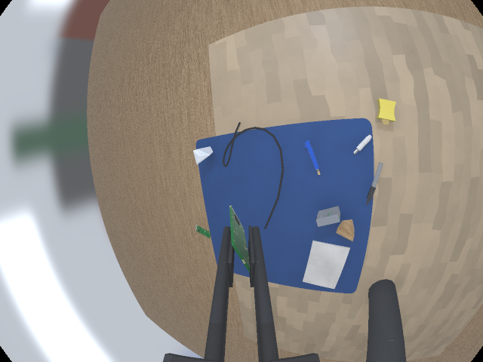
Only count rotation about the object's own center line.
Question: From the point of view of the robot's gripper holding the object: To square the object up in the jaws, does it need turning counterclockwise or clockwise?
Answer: clockwise
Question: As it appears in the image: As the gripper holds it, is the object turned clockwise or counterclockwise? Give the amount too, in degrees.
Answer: 25.5° counterclockwise
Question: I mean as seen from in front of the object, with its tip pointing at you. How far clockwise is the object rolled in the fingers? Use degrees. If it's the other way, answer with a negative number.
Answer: 25.5
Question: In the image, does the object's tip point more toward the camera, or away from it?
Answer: away
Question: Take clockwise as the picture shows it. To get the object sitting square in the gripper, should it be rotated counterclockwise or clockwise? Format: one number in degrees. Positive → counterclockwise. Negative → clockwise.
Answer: -25.5
